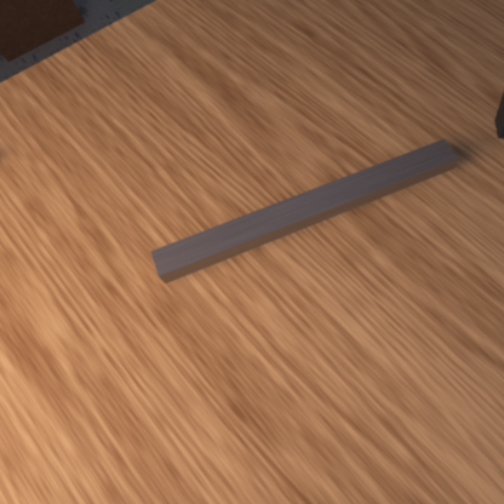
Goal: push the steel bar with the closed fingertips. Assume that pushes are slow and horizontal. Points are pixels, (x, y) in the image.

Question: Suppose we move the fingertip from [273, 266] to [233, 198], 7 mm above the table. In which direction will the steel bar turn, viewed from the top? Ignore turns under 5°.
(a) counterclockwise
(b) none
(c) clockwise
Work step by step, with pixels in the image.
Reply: In the image, it goes mostly up.
The center of mass is at [313, 206].
The push's line passes left of the center of mass.
Pushing up, left of the center of mass, turns it clockwise.
Answer: c
